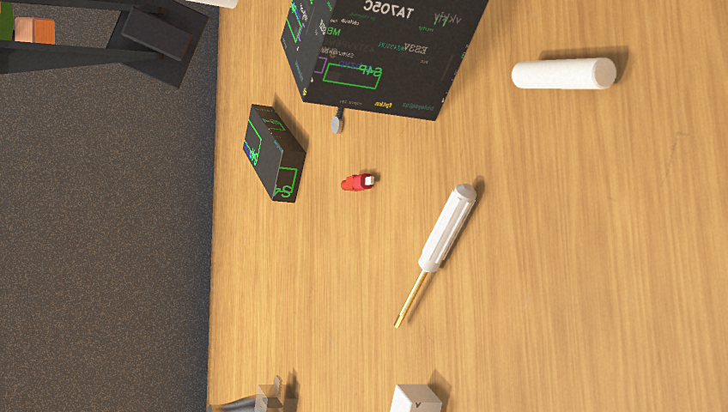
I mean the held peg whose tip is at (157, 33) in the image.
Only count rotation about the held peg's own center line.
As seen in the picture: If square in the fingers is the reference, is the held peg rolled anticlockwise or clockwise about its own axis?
Clockwise

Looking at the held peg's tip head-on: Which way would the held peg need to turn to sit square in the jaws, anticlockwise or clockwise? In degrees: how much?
20.1° anticlockwise

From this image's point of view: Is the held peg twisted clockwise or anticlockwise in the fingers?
Clockwise
